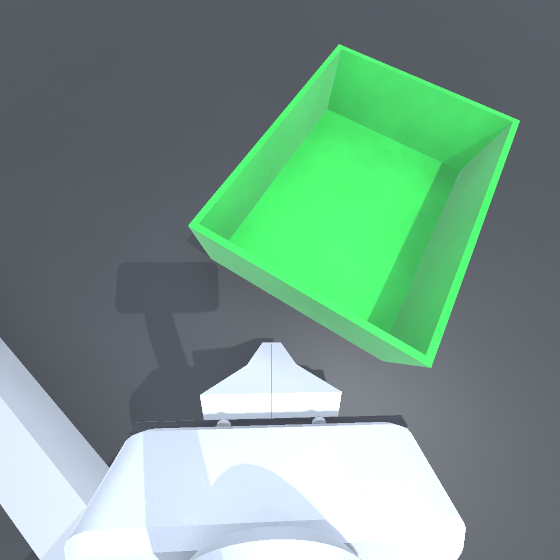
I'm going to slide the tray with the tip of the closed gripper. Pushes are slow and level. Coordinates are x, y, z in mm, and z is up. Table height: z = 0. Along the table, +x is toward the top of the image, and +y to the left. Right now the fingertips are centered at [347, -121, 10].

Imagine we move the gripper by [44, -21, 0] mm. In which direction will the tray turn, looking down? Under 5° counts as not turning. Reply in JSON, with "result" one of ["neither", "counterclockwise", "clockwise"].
{"result": "neither"}

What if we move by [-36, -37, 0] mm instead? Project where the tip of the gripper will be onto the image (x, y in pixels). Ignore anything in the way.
[334, 412]

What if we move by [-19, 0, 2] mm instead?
[271, 382]

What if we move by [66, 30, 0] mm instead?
[229, 247]

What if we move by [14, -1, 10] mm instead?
[273, 323]

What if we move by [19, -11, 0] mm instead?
[288, 316]
